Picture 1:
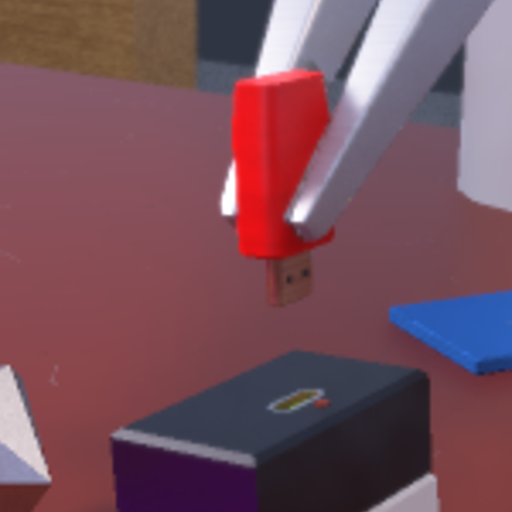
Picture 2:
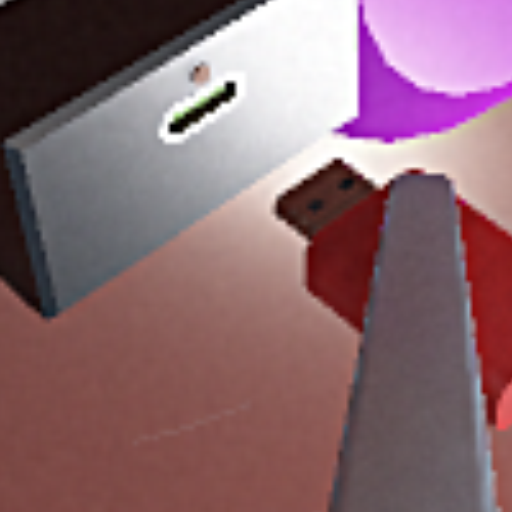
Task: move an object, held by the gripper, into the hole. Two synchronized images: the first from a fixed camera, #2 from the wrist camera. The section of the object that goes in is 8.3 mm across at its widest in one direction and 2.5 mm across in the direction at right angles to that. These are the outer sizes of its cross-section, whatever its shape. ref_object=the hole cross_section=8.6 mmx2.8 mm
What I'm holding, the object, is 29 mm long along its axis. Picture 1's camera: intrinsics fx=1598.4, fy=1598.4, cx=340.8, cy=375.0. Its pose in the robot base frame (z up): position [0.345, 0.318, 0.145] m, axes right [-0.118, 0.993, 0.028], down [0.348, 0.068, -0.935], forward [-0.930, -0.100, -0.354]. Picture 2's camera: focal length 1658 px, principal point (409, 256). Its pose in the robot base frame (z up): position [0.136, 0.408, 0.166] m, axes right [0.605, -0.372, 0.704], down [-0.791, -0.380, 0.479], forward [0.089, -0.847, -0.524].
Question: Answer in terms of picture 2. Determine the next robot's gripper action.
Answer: It's lined up and straight, so guide it straight in.
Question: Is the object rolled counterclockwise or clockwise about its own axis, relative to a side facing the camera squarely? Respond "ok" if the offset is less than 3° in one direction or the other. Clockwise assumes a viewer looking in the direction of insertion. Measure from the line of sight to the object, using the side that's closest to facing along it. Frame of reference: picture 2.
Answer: clockwise
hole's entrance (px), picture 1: (296, 400)
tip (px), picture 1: (290, 299)
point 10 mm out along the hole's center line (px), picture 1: (292, 328)
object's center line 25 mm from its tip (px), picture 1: (280, 108)
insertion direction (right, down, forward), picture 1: [0.05, 0.95, 0.31]
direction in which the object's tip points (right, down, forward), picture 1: [0.04, 0.95, 0.31]
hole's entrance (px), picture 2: (203, 107)
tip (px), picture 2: (306, 185)
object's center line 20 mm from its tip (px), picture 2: (470, 310)
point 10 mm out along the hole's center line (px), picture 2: (275, 163)
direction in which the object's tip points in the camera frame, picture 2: [-0.71, -0.54, 0.46]
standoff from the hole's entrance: 13.9 mm
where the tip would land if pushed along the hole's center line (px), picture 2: (203, 106)
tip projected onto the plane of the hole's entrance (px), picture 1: (296, 400)
